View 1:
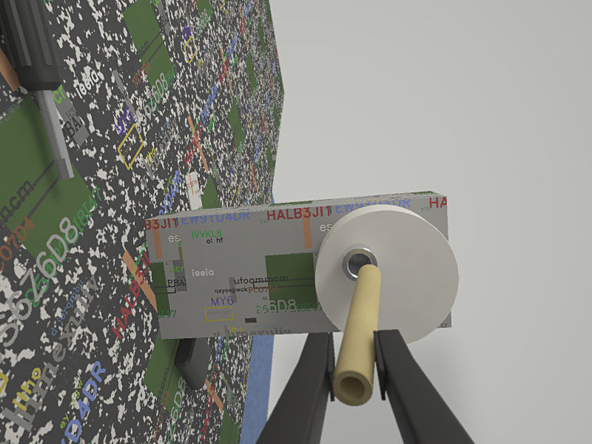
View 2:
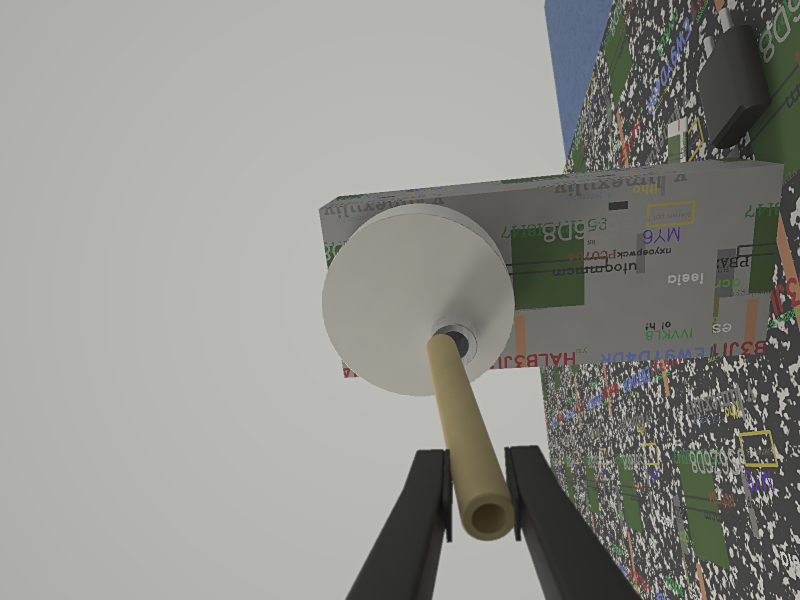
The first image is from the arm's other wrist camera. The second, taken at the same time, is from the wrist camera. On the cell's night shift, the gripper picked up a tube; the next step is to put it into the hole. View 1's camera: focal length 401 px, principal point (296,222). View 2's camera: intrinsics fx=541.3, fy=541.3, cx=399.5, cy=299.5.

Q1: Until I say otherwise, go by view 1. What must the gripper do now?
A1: Swing the tube's tail end 7° right, pivoting on its leading end. Shift the tube 4.1 mm left and 4.0 mm to the near side. Then guide it straight in.
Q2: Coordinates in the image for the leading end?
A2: (369,275)
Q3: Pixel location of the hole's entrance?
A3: (359,265)
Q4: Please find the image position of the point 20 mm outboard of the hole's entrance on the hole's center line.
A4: (361,275)
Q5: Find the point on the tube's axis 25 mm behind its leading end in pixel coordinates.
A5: (367,291)
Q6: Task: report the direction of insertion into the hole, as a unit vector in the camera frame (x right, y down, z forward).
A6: [0.11, -0.15, 0.98]
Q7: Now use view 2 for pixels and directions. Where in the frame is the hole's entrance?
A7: (453,346)
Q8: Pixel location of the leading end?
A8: (441,348)
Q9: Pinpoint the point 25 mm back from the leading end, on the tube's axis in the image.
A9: (447,372)
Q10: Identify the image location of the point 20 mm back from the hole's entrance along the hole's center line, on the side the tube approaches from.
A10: (453,366)
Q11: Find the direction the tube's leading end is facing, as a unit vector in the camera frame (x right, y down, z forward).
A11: [-0.03, -0.27, 0.96]
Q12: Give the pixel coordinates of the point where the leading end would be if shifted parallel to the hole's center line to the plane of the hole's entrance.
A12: (441,339)
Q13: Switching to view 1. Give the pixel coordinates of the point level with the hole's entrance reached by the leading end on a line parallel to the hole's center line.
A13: (368,270)
